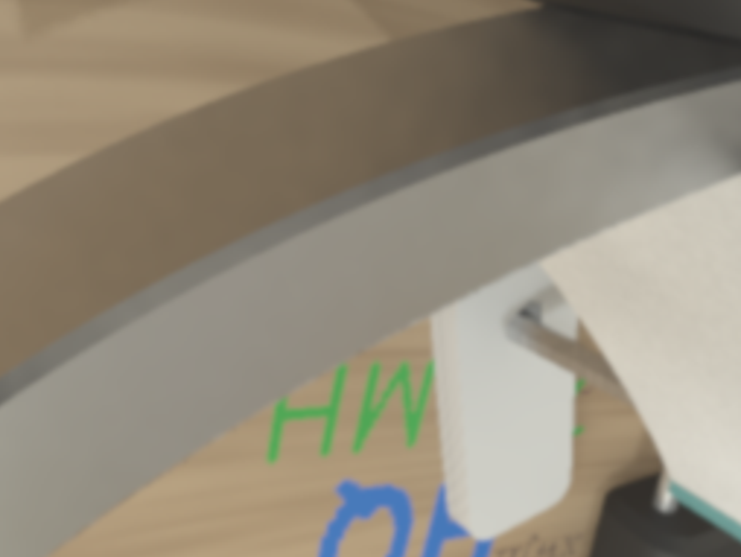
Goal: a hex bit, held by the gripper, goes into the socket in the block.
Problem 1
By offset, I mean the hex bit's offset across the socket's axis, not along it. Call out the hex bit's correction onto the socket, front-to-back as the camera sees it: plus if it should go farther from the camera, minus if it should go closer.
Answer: +3.0 mm

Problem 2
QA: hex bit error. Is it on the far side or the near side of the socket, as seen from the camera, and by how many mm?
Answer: Near side, 3.0 mm

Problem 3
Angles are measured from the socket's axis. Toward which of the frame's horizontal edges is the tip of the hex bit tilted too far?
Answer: Toward the bottom edge

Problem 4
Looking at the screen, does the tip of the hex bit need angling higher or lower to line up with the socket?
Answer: Higher

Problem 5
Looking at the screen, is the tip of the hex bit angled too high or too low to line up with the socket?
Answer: Too low

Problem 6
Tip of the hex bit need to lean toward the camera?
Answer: No

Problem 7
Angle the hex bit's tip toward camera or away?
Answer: away

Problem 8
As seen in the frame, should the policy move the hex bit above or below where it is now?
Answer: Above
